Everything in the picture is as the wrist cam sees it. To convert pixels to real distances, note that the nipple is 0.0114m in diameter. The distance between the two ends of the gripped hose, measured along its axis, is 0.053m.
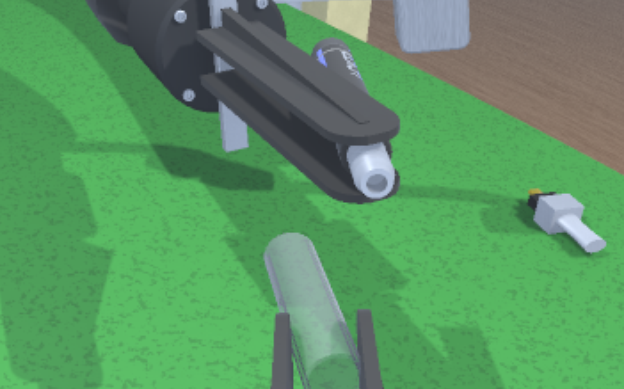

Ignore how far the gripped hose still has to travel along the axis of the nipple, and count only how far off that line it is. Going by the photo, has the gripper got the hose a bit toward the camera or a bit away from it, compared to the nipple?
A bit away from the camera, 13.4 mm.
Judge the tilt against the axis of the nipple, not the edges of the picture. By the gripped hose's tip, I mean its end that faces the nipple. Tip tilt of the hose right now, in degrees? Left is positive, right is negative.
+7°
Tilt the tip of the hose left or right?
Right
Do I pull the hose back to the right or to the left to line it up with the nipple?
right
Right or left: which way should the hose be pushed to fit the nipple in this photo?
It should be pushed to the right.
